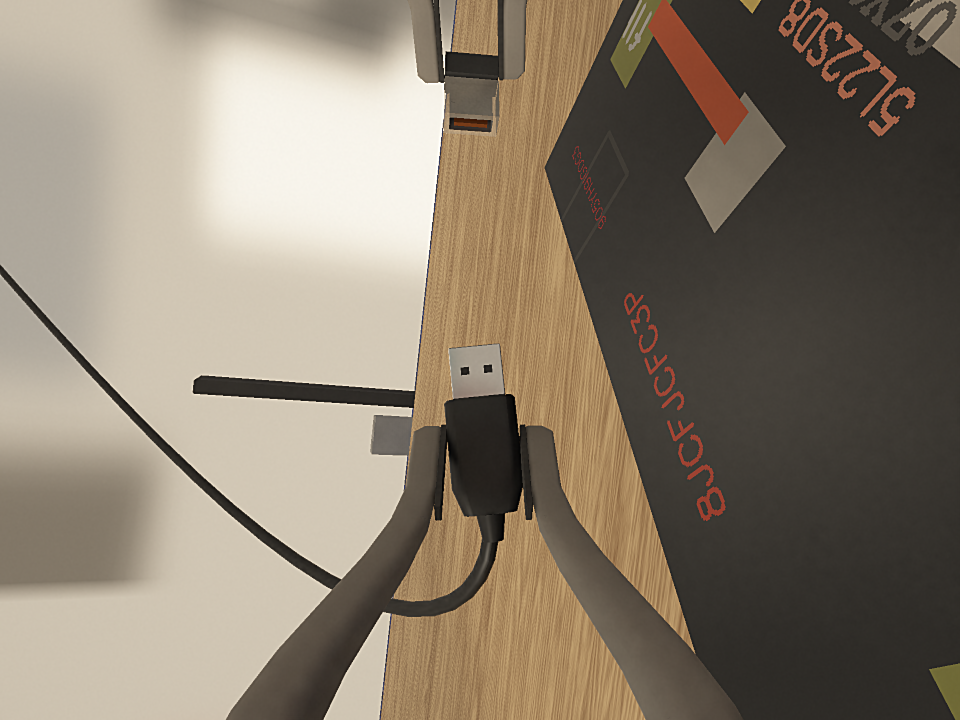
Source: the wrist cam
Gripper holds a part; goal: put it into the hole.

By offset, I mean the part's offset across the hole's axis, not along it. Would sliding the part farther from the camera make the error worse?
No

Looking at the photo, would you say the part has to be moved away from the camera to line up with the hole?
Yes

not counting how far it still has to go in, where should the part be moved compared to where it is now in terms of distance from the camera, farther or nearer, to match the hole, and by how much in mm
farther, 7.1 mm

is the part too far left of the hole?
no

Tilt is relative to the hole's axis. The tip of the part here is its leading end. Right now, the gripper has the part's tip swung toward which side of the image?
Left

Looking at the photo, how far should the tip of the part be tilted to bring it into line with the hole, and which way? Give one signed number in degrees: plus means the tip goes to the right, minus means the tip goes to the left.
6°

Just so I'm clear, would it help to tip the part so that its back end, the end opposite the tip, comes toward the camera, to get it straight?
Yes
